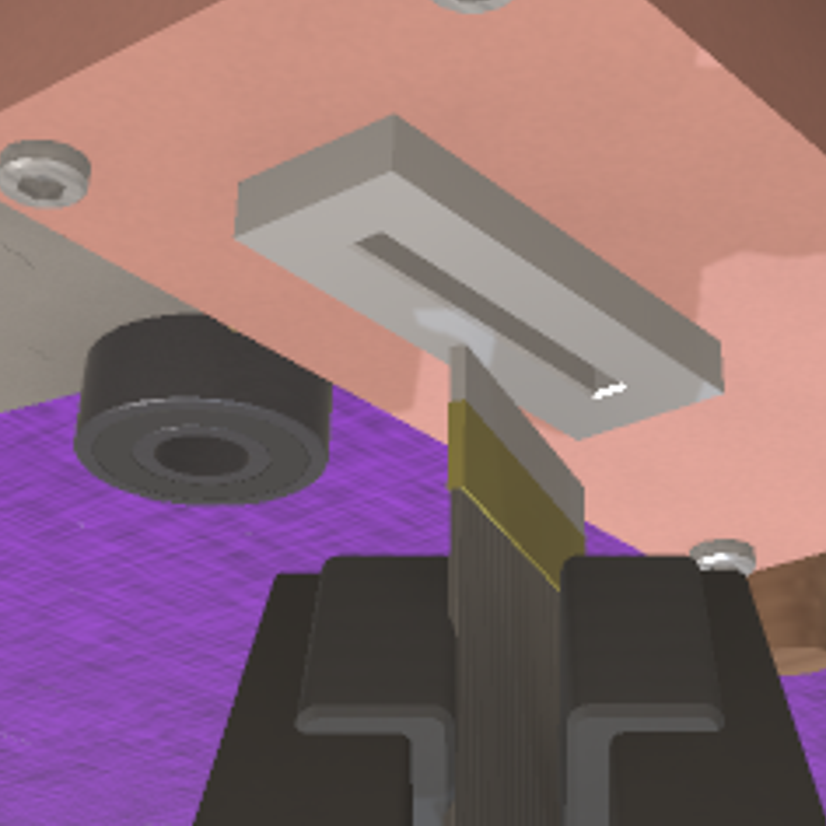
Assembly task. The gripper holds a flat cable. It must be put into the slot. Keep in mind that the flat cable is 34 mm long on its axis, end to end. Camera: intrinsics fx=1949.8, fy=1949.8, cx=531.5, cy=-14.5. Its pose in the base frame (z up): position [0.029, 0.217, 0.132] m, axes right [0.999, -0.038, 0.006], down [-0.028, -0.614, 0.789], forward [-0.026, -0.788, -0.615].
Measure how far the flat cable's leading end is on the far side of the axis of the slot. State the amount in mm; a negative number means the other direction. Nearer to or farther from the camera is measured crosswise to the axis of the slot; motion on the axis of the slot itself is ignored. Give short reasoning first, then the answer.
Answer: Leading end at [521, 421], slot at [495, 321]
Gap along the axis ≈ 0.1 mm
Pushed straight in, it lands at [521, 419]
Its miss has a component of 98.0 px further from the camera
Scale that way ≈ 6.73 px/mm
Offset = 98.0 / 6.73 = 14.6 mm
Answer: 14.6
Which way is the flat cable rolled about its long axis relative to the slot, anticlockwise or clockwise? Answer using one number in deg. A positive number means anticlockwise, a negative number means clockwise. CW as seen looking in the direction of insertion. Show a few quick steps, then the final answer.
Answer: Across its leading end, its midline runs from [514, 422] to [529, 420]
Matched to the slot, that would run from [515, 423] to [527, 419]
So it's rolled about 17° clockwise
Answer: -17
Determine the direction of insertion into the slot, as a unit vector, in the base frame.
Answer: [0.00, 0.00, -1.00]
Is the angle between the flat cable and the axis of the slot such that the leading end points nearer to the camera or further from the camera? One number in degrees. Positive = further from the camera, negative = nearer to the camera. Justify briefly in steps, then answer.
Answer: If it were straight, the flat cable would be seen about 65° from end-on
It's seen about 65° from end-on
Its tail end leans 65 - 65 = 0°
Answer: 0
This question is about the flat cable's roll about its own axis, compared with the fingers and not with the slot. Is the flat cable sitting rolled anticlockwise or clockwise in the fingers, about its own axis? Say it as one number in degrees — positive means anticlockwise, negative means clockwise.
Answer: 20
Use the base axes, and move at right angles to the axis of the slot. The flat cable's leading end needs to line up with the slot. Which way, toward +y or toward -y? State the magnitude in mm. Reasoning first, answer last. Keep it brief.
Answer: Move to the right ≈ -1.8 mm, along [1.00, -0.05, 0.00]
Move further from the camera ≈ -14.6 mm, along [-0.05, -1.00, 0.00]
y: -1.8 × -0.05 + -14.6 × -1.0 = 14.7 mm
Answer: 14.7 mm +y
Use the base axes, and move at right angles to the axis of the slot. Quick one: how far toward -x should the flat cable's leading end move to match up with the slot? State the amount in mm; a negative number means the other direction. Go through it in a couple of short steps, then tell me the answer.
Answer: Move to the right ≈ -1.8 mm, along [1.00, -0.05, 0.00]
Move further from the camera ≈ -14.6 mm, along [-0.05, -1.00, 0.00]
x: -1.8 × 1.0 + -14.6 × -0.05 = -1.1 mm
Answer: 1.1
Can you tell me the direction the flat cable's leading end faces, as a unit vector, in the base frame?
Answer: [0.00, 0.00, -1.00]
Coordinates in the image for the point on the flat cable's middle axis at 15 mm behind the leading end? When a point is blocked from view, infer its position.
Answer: [522, 630]
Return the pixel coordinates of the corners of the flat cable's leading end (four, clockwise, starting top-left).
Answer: [450, 346], [465, 343], [584, 486], [570, 489]
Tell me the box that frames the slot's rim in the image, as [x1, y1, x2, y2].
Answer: [352, 235, 621, 396]
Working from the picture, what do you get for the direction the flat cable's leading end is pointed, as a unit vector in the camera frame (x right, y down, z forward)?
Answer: [-0.01, -0.79, 0.61]
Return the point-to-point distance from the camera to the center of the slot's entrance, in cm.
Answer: 12.9 cm
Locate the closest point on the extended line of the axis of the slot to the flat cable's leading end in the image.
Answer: [495, 323]
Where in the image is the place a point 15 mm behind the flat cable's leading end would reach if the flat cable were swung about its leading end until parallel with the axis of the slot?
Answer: [522, 630]
